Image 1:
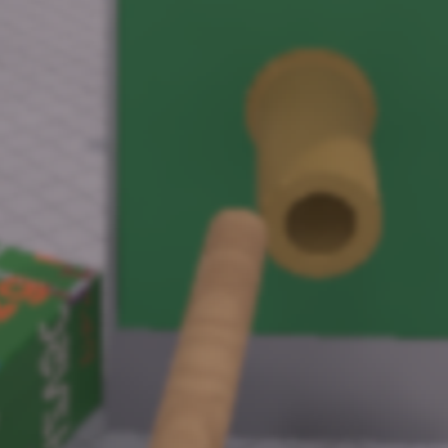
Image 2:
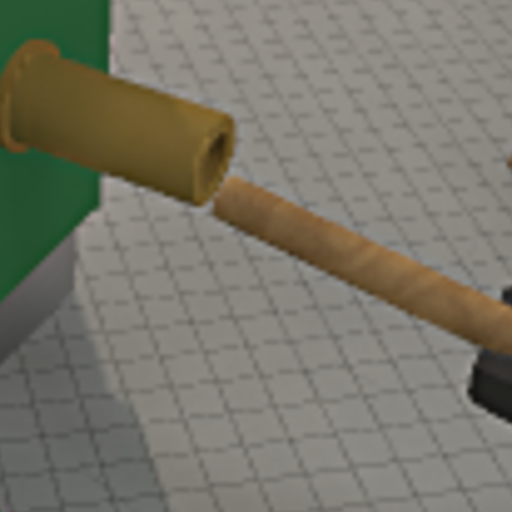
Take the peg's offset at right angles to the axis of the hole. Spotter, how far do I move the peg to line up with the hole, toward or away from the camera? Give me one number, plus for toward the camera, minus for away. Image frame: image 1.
-3.2 mm
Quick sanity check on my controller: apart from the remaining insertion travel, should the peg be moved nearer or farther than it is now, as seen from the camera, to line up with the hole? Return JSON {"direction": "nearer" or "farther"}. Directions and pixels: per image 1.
{"direction": "farther"}
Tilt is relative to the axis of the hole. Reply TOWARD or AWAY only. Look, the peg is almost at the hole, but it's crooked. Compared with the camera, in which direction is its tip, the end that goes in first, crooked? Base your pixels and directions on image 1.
TOWARD
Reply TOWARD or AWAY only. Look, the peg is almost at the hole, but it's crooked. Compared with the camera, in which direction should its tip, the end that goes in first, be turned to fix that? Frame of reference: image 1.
AWAY
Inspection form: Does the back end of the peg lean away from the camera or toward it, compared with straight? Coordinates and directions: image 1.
The back end leans 2° away from the camera.
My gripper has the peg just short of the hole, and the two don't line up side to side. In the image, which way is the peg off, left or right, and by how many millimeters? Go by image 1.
Left, 11.4 mm
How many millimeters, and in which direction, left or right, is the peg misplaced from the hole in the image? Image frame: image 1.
11.4 mm, left
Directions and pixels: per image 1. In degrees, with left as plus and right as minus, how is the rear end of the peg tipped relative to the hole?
+6°
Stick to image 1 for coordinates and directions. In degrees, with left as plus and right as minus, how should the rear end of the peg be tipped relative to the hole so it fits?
-6°
